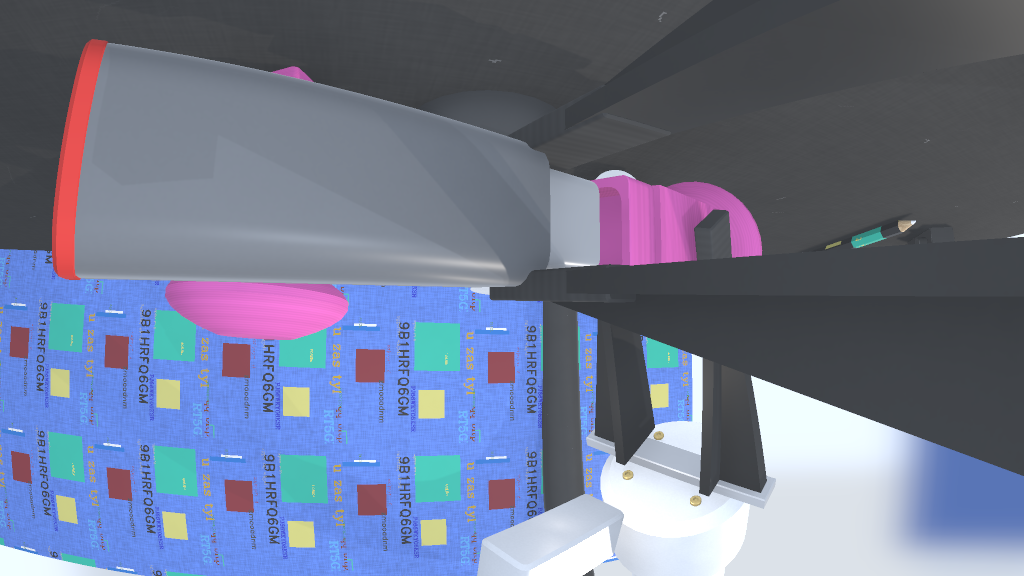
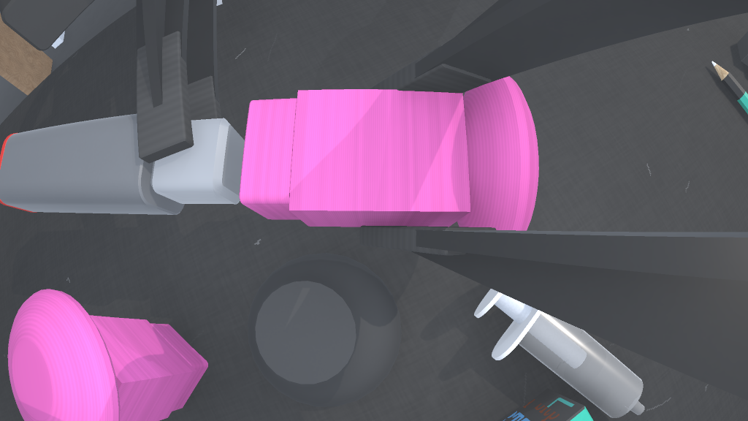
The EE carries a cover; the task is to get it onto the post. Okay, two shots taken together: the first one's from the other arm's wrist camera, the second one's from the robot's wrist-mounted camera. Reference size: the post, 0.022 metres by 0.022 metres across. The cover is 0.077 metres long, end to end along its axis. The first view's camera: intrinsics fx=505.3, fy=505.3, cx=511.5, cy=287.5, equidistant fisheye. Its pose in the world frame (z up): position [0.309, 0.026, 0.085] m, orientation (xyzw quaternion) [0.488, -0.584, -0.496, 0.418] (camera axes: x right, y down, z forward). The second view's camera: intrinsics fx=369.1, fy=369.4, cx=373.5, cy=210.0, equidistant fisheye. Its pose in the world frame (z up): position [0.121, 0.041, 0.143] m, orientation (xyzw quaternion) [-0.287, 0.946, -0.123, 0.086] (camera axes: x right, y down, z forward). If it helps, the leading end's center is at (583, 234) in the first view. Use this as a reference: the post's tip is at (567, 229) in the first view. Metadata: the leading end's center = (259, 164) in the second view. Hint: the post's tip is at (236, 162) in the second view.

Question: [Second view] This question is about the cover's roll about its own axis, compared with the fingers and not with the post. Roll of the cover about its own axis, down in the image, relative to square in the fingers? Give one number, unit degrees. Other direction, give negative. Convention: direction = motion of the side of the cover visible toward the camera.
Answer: -9
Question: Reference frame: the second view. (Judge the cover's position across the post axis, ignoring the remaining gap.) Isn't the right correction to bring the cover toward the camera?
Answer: No
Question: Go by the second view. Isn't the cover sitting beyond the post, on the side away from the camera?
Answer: No
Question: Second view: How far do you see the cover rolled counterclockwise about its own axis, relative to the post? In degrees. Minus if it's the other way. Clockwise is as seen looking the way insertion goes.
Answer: 0
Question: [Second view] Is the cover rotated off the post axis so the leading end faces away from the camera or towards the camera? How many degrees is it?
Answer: 0°
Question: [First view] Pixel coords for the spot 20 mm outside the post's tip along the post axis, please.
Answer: (610, 237)
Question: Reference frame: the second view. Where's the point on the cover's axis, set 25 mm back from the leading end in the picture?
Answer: (344, 163)
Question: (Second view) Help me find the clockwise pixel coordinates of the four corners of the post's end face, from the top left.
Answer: (229, 123), (248, 144), (243, 198), (221, 184)
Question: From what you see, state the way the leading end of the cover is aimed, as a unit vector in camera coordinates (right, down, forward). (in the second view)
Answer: [-1.00, -0.01, 0.00]
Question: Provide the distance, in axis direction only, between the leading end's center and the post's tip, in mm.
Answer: 7.7
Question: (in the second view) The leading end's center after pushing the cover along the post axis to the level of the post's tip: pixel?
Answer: (235, 164)
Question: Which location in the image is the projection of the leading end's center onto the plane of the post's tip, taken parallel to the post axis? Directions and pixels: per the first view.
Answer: (565, 231)
